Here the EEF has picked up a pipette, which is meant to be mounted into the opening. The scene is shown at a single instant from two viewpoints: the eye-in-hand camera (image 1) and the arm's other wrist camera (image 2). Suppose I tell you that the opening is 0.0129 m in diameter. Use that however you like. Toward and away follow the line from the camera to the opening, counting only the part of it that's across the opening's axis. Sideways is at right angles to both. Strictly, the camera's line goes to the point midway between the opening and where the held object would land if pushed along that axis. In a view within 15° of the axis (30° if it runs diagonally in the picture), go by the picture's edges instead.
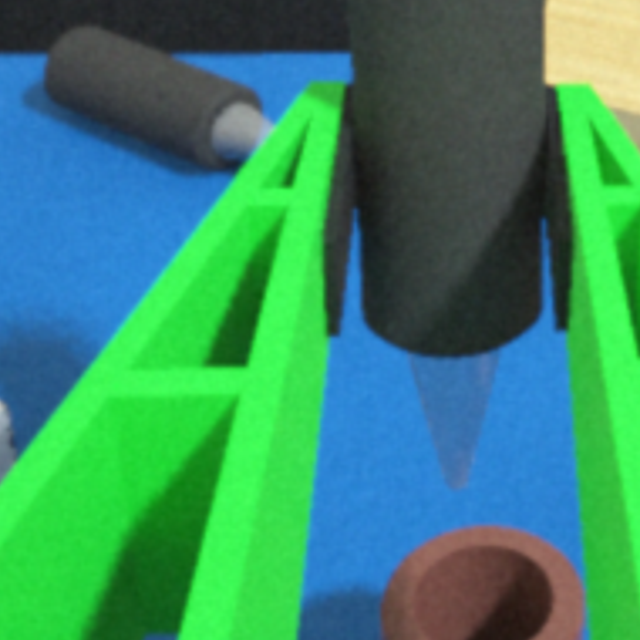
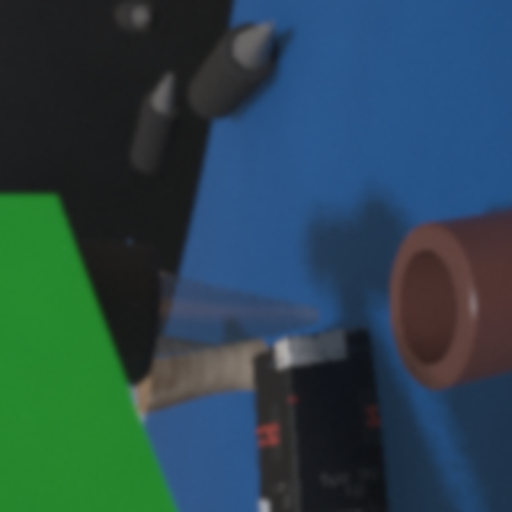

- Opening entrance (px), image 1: (483, 598)
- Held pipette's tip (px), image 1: (456, 483)
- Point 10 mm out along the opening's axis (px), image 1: (485, 517)
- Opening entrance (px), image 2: (426, 307)
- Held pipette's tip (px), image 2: (316, 315)
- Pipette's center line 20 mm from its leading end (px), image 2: (127, 314)
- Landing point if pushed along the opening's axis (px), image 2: (409, 301)
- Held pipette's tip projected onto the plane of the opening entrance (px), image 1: (456, 573)

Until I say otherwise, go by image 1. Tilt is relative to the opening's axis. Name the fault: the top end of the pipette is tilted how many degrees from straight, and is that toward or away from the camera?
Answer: 6 degrees away from the camera

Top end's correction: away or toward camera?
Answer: toward

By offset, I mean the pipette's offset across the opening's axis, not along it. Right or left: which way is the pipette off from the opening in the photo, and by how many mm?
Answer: Left, 2.6 mm

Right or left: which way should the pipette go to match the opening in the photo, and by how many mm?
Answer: Right, 2.6 mm

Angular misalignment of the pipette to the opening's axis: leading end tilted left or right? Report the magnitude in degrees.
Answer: Right, 1 degree

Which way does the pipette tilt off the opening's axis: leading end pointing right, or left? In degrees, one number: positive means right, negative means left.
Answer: +1

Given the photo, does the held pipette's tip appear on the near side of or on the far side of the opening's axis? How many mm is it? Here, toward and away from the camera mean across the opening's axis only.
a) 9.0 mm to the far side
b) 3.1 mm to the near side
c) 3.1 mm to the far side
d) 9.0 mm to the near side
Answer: c

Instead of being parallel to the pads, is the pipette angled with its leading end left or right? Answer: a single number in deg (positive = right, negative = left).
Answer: +1

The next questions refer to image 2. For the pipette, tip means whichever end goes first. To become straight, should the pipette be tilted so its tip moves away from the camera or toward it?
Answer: It should be tilted so its tip moves away from the camera.

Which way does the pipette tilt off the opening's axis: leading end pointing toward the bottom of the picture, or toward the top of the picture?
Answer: Down

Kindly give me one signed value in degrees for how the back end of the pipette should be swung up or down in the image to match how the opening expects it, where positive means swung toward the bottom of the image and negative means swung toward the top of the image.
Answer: +5°
